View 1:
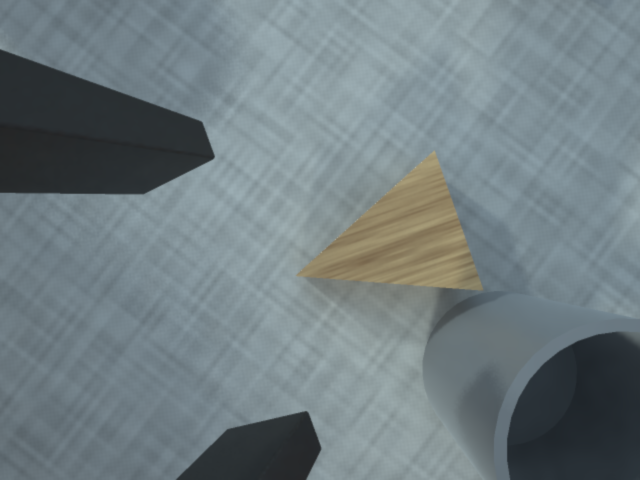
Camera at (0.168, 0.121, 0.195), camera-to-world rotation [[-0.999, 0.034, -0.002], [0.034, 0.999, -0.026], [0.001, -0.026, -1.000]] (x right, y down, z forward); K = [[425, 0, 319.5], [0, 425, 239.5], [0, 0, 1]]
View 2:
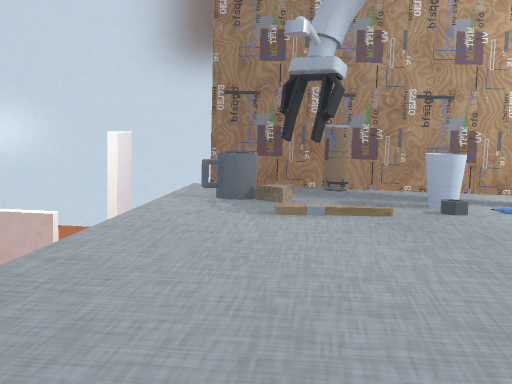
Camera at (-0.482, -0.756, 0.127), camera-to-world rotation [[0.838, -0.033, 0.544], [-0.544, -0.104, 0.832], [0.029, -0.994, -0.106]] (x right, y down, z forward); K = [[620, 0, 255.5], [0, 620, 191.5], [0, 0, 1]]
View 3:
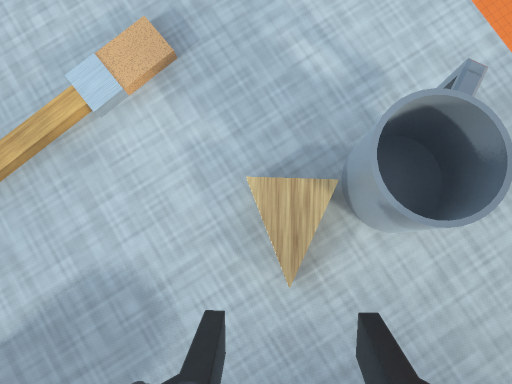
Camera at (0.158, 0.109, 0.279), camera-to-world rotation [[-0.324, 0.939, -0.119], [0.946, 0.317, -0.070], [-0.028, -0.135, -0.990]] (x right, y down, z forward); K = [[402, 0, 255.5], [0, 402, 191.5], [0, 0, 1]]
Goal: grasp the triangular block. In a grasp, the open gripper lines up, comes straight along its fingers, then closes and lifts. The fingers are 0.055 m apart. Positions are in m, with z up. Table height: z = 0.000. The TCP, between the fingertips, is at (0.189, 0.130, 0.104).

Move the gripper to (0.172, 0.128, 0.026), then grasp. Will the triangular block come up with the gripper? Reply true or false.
false
